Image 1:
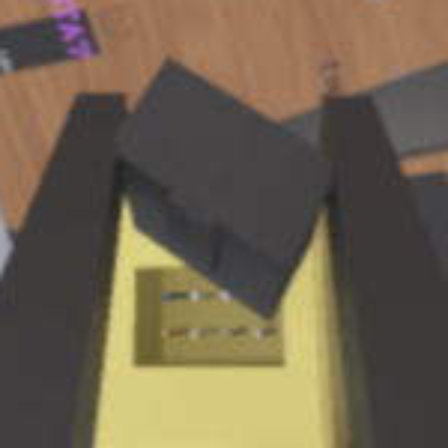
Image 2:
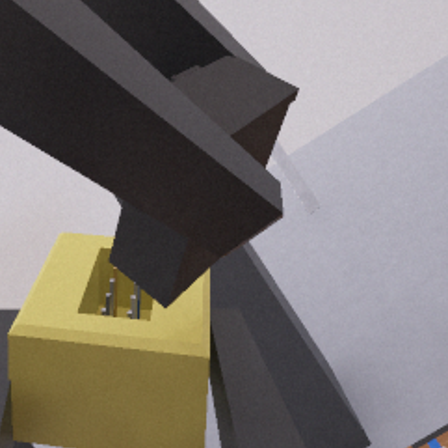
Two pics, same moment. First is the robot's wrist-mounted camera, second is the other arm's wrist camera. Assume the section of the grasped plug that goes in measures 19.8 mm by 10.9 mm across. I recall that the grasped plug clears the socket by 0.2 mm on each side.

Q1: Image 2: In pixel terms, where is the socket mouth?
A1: [122, 280]
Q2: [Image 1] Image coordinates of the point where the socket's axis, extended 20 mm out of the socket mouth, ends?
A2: [157, 320]
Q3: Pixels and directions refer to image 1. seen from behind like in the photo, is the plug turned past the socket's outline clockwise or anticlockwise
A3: clockwise
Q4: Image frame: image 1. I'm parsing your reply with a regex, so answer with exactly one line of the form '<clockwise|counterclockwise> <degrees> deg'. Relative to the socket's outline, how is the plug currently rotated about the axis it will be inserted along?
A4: clockwise 31 deg
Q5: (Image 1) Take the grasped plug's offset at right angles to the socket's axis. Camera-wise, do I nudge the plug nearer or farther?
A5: farther
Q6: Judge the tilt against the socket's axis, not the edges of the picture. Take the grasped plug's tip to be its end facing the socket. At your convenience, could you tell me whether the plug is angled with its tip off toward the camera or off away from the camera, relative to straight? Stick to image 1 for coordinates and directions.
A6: Away
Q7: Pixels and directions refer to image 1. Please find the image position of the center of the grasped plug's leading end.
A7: [223, 234]
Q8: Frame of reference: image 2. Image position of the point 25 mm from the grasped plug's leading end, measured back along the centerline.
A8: [217, 120]
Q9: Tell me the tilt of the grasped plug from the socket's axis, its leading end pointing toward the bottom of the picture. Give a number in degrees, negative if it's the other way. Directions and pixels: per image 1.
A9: 12
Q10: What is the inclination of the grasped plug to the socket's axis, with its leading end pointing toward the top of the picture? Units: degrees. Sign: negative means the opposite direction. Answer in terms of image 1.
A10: -12
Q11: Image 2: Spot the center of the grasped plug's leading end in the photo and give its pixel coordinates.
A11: [175, 252]
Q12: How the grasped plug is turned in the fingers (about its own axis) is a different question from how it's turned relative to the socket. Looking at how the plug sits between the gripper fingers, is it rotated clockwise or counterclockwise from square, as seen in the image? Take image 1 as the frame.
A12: Clockwise
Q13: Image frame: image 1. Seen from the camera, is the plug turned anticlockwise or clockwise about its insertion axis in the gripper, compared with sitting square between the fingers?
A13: Clockwise
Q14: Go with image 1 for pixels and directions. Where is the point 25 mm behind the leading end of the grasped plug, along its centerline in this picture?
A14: [223, 169]
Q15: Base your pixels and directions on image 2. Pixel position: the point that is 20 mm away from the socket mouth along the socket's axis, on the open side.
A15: [124, 167]
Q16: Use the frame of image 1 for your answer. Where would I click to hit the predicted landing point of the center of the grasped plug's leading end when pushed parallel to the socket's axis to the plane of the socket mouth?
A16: [240, 236]
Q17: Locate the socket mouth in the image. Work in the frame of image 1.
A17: [207, 315]
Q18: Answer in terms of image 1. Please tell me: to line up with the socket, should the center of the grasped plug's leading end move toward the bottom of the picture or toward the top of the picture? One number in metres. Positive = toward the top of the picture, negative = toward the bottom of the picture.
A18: -0.0090
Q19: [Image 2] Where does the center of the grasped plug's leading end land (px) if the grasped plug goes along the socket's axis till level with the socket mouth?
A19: [173, 302]
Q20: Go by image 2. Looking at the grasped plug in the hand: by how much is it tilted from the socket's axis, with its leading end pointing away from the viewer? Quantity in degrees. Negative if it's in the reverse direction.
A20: 17
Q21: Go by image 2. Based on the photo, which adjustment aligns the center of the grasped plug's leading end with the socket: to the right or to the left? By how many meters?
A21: Left, 0.0084 m
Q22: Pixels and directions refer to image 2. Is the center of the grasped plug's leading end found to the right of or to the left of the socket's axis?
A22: Right
